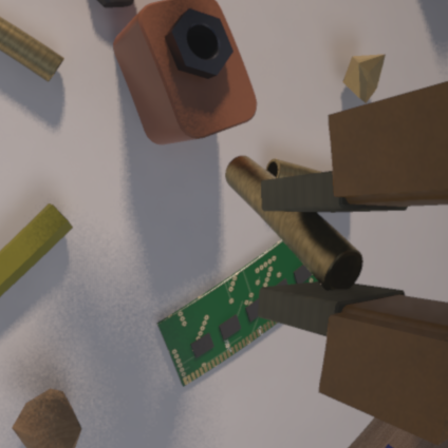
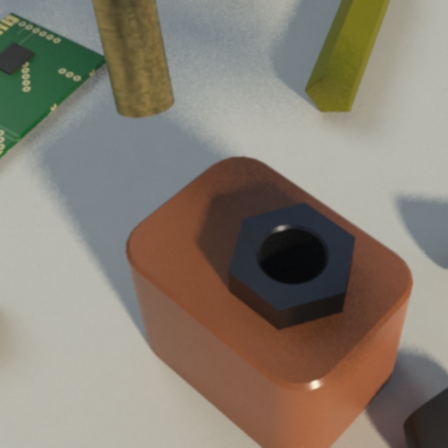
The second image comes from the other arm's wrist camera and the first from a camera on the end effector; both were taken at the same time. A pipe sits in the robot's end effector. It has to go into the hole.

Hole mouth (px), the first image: (203, 41)
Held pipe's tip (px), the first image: (240, 172)
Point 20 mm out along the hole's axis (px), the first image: (236, 21)
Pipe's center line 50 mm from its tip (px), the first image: (335, 263)
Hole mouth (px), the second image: (292, 253)
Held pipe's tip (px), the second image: (145, 104)
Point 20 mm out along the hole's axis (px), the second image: (294, 173)
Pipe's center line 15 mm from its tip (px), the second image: (129, 24)
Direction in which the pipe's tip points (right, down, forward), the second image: [0.11, 0.84, 0.54]
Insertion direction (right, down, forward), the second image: [0.00, 0.60, 0.80]
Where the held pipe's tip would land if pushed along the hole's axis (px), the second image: (148, 118)
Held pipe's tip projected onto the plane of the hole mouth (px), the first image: (234, 172)

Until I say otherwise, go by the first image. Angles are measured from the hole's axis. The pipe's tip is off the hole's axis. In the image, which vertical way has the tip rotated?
Up

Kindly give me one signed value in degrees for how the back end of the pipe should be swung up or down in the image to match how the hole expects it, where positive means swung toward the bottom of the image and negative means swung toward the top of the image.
-18.6°

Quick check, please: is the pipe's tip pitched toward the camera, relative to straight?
No

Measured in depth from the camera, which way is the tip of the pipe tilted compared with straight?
Away from the camera

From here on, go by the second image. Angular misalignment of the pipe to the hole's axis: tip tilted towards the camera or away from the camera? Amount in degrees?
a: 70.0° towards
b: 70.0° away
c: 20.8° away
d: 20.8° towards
d

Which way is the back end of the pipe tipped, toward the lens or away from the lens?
Away from the lens
